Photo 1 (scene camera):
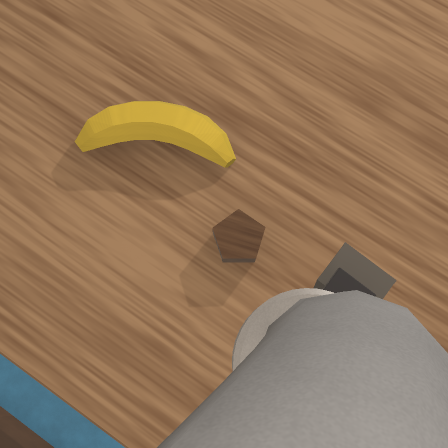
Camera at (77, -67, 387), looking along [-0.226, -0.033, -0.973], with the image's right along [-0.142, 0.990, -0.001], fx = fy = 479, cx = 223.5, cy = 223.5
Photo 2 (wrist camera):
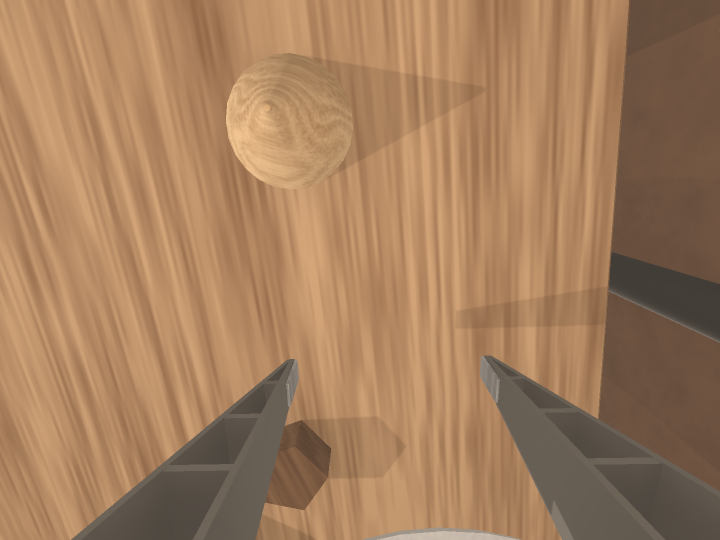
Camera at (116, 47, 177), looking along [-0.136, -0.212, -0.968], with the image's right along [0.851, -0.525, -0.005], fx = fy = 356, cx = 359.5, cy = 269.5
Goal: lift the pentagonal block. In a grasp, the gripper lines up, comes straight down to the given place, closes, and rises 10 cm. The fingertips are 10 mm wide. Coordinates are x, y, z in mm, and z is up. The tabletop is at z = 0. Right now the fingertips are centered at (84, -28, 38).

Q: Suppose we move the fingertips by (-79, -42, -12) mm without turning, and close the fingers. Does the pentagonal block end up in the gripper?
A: No.

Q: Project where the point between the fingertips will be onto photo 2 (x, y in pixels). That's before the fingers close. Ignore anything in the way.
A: (297, 487)

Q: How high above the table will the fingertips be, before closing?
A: 26 mm
